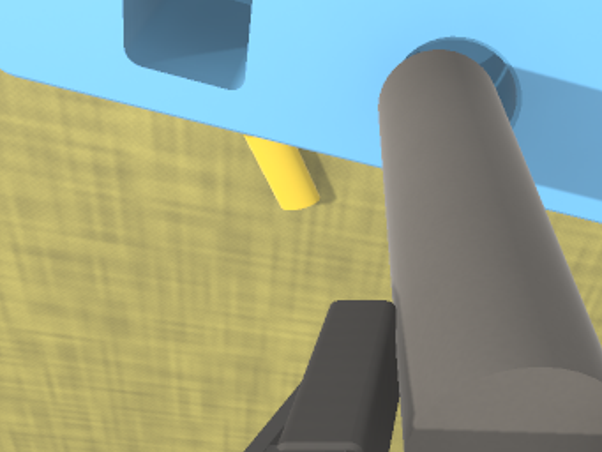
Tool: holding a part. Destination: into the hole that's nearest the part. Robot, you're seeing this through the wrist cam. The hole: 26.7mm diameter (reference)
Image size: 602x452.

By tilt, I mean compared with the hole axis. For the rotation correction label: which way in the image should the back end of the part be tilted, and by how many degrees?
Left, 6°
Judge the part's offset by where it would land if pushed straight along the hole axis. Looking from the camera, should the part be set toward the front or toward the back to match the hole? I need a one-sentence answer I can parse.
It should be set toward the front.
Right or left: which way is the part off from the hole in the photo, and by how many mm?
Left, 3.8 mm
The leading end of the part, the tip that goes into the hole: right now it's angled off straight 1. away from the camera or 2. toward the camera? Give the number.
1
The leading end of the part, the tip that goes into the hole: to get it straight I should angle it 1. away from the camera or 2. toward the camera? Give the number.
2
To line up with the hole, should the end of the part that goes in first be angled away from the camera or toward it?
toward
